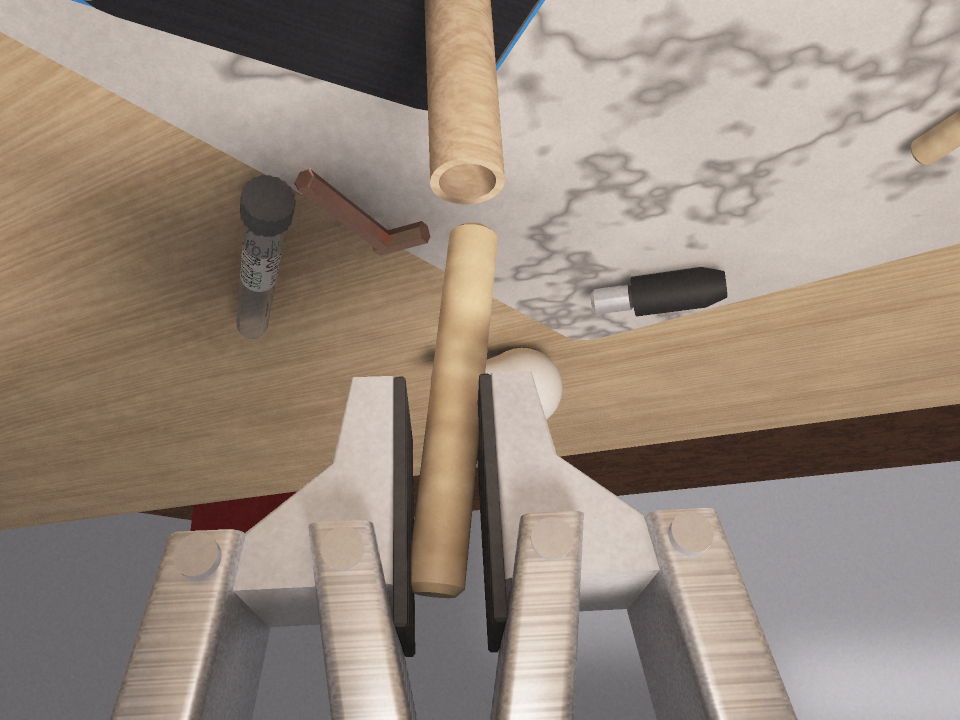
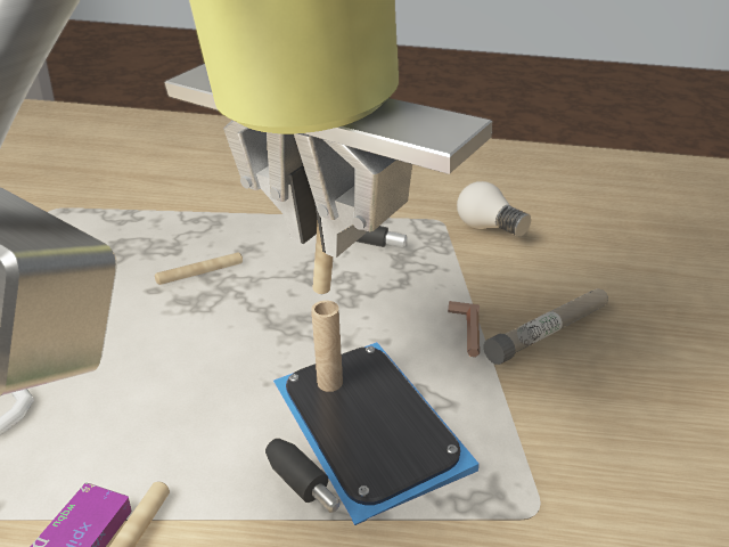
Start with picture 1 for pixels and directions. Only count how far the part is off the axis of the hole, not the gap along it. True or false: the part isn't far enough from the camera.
True
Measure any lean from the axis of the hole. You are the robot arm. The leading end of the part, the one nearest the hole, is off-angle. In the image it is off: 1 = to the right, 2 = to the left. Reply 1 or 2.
1
